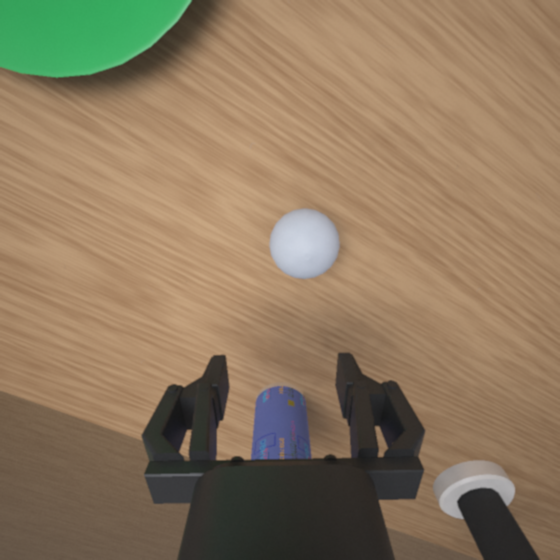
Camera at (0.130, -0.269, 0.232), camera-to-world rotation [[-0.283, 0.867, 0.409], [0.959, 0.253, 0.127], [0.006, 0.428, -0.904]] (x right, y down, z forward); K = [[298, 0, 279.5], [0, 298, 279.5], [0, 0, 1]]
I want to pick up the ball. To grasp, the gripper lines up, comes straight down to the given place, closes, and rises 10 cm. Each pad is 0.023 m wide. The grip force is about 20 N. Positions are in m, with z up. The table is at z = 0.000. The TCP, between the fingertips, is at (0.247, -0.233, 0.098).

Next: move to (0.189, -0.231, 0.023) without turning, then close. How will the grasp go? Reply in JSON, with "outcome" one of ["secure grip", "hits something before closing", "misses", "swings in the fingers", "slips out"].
{"outcome": "secure grip"}

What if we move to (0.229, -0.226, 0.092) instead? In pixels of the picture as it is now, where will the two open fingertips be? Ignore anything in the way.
(247, 344) and (355, 342)

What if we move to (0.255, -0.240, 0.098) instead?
(213, 379) and (320, 377)

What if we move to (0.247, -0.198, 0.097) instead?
(284, 382) and (389, 380)

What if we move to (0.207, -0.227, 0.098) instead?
(255, 318) and (374, 315)
